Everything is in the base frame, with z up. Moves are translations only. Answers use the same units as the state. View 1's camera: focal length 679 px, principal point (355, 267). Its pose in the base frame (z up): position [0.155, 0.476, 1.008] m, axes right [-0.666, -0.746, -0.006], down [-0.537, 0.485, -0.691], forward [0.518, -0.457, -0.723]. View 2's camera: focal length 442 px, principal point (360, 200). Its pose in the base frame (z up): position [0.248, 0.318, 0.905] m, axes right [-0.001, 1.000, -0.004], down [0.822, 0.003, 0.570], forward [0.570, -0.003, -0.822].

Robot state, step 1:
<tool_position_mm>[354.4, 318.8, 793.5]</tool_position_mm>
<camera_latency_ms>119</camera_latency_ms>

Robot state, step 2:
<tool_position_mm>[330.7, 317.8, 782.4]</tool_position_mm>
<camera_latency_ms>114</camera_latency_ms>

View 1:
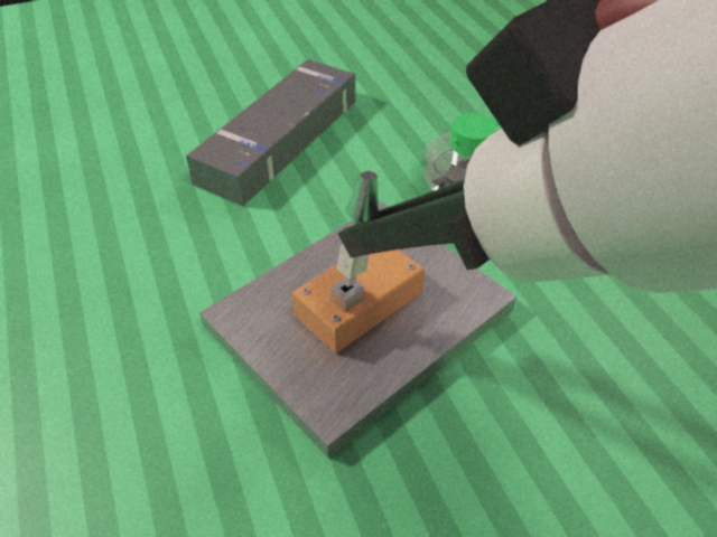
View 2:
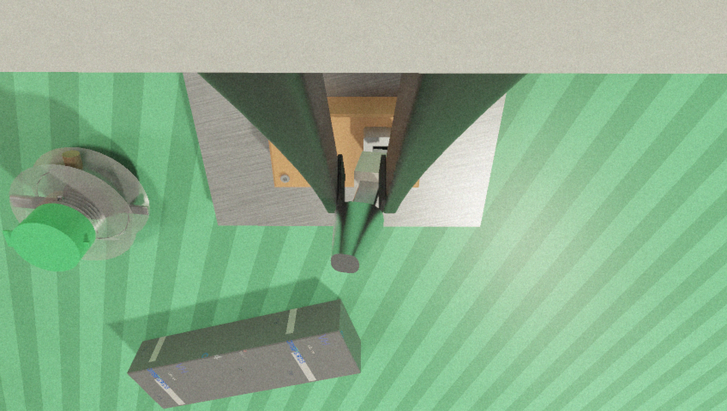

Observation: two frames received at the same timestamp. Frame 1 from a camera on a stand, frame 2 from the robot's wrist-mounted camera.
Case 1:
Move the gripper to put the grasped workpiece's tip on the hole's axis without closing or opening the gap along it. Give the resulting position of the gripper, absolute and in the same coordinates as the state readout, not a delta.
[332.1, 318.1, 782.4]
